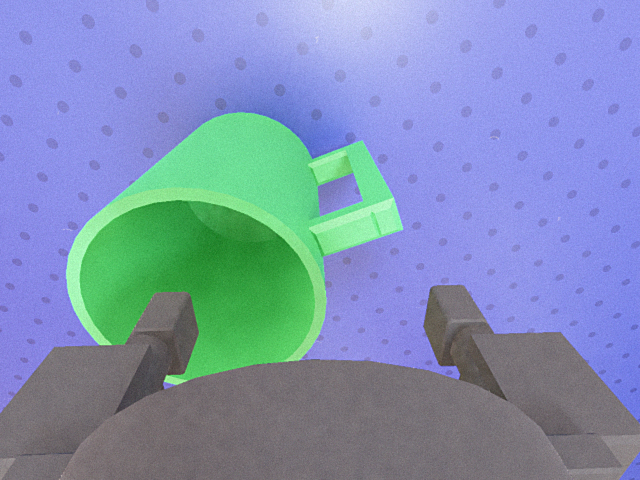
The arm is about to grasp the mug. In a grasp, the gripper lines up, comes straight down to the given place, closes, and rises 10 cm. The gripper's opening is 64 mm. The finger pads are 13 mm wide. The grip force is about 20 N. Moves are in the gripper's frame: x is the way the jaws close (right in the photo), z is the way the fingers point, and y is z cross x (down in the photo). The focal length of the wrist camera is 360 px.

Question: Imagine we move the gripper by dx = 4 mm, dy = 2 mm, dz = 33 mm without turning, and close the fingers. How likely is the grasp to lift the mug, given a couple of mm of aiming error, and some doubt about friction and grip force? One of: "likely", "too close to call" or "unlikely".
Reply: likely

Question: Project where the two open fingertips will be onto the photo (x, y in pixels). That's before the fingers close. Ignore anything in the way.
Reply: (233, 256) and (410, 252)

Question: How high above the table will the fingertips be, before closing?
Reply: 82 mm
